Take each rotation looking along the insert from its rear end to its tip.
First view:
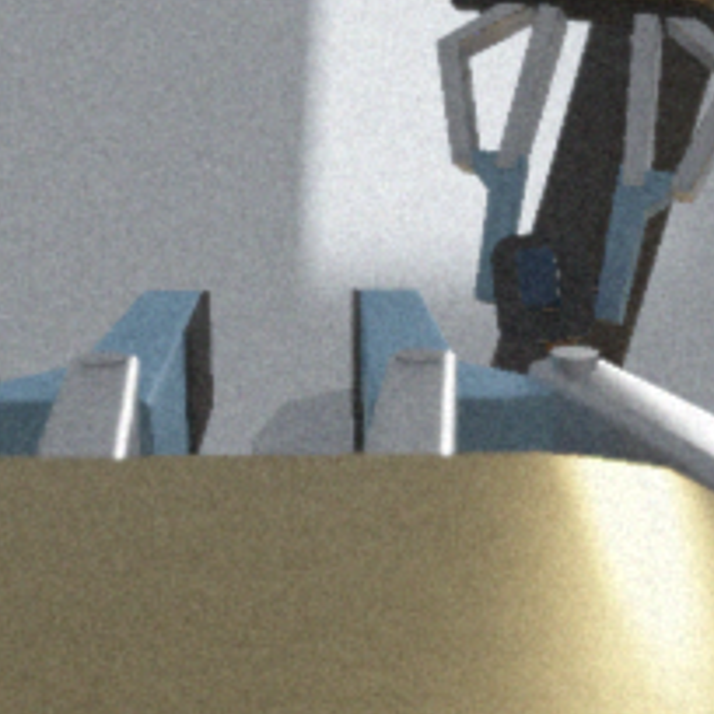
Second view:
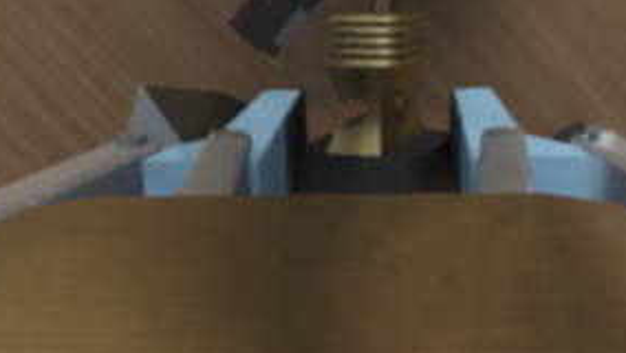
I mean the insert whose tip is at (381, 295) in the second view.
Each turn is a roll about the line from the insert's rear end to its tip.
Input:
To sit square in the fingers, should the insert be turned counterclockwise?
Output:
yes
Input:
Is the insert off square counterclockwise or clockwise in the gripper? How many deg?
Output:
17° clockwise
